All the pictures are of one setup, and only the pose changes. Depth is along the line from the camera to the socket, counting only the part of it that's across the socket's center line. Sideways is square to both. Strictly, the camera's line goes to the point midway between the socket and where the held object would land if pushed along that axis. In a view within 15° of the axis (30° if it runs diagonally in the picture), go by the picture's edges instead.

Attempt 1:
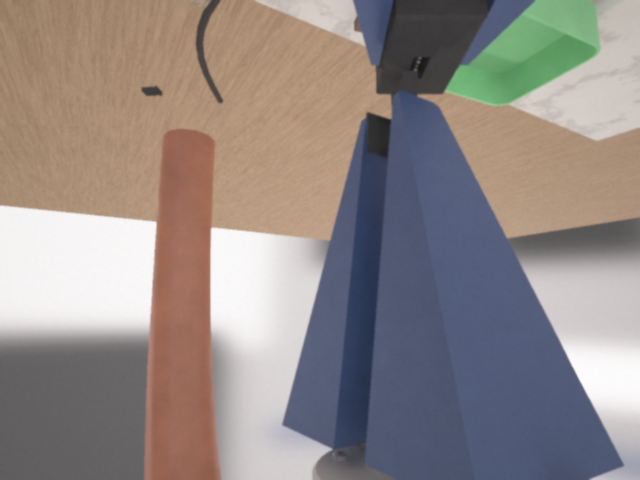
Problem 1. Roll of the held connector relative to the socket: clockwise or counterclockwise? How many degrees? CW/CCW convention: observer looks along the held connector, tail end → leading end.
1° counterclockwise
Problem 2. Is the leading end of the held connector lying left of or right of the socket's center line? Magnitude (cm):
0.35 cm left
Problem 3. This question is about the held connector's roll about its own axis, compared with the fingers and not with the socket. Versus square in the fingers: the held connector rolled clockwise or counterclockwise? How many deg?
31° counterclockwise
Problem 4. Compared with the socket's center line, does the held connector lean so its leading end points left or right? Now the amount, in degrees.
2° right
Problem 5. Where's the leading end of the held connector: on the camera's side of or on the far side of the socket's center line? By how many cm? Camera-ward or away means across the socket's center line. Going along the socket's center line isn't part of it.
0.40 cm to the far side

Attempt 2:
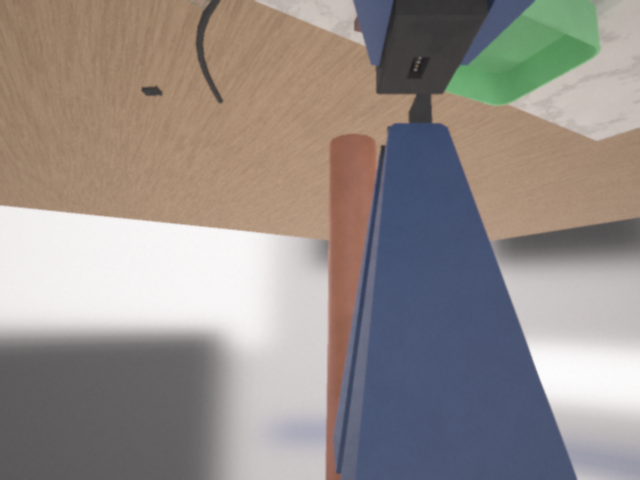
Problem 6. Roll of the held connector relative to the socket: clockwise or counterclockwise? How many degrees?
0°
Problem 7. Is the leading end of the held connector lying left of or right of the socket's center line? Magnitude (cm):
0.00 cm
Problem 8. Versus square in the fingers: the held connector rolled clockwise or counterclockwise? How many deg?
0°
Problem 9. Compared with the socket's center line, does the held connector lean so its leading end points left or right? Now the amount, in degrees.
0°
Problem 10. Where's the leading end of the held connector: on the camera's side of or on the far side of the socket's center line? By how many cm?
0.00 cm

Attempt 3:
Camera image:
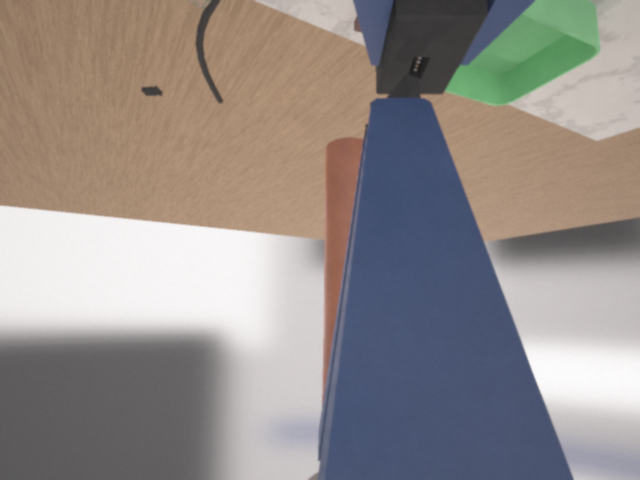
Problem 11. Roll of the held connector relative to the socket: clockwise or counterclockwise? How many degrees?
25° clockwise
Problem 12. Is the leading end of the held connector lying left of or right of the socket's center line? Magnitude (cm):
0.52 cm left
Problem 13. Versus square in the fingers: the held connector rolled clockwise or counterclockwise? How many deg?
25° clockwise
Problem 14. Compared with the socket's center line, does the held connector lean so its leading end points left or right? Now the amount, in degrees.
3° left

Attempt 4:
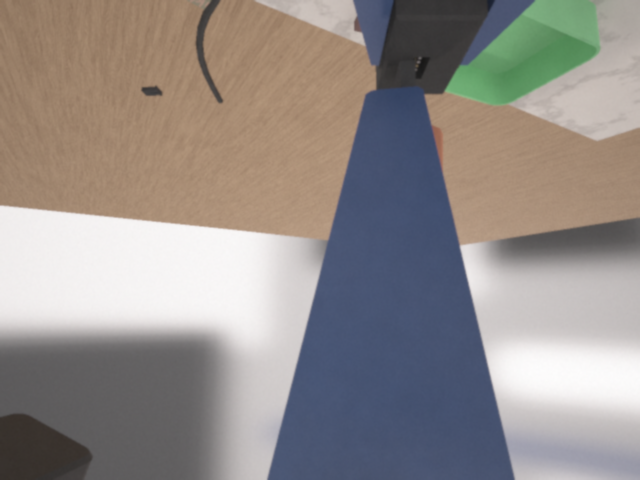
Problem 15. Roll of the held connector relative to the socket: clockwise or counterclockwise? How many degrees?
1° counterclockwise
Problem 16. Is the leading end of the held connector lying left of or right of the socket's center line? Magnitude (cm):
0.43 cm left
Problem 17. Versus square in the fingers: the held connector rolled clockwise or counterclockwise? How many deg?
11° clockwise
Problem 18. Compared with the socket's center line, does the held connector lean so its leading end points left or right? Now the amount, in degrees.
0°

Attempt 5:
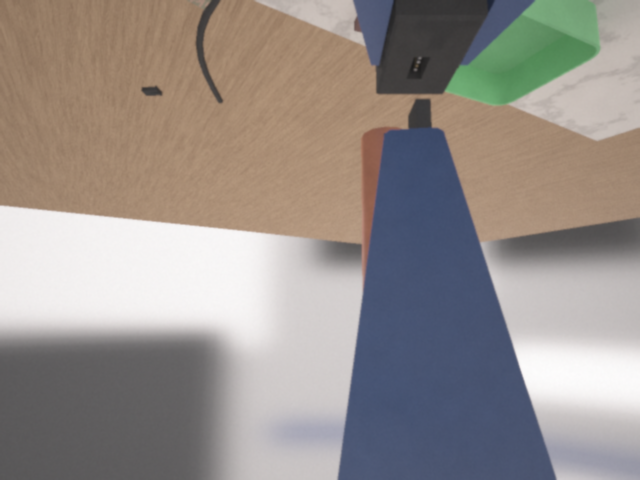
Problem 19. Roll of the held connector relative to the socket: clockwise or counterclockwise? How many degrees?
0°
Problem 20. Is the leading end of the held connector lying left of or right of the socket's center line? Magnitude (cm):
0.02 cm left
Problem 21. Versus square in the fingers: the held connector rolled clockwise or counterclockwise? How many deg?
6° clockwise
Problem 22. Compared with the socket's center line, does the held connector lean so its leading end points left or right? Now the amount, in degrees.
0°

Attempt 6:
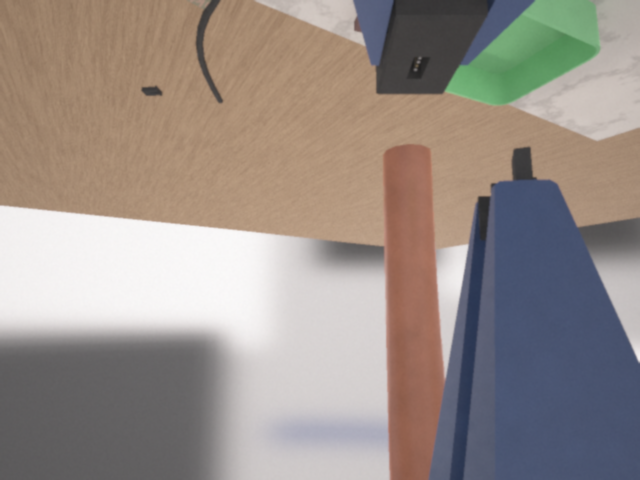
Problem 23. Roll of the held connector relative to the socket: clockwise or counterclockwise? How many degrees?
22° counterclockwise
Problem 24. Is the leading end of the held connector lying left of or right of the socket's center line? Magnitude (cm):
2.82 cm right
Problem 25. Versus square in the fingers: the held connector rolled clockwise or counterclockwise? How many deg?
16° counterclockwise
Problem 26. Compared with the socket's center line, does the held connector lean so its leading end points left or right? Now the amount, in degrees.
0°

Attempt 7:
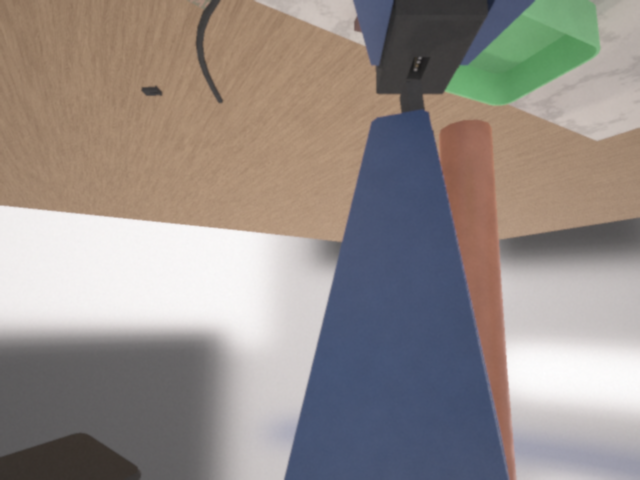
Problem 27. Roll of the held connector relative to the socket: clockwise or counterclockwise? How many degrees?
1° counterclockwise
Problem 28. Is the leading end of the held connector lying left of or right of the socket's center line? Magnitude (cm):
0.28 cm left
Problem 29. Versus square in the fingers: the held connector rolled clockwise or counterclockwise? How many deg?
20° clockwise
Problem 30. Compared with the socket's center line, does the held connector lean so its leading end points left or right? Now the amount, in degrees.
6° left
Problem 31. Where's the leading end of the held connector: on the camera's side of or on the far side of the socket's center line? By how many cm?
0.21 cm to the camera's side

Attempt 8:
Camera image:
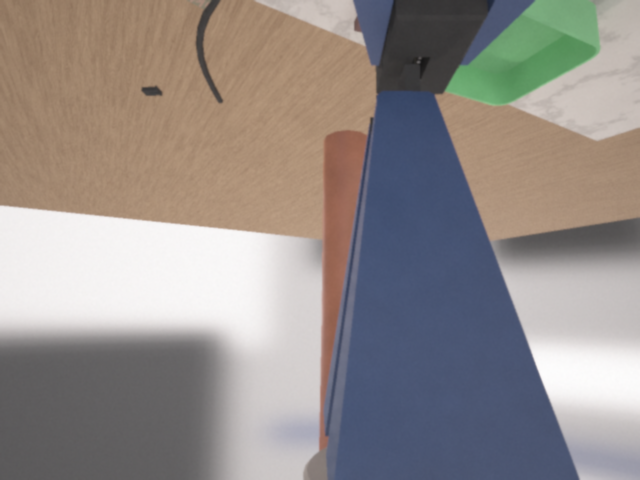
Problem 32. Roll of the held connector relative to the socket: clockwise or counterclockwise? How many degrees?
1° clockwise
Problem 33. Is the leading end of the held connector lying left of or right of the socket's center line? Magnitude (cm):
0.30 cm left
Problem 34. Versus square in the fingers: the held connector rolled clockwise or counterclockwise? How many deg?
0°
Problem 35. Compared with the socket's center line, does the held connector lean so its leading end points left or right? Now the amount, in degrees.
0°
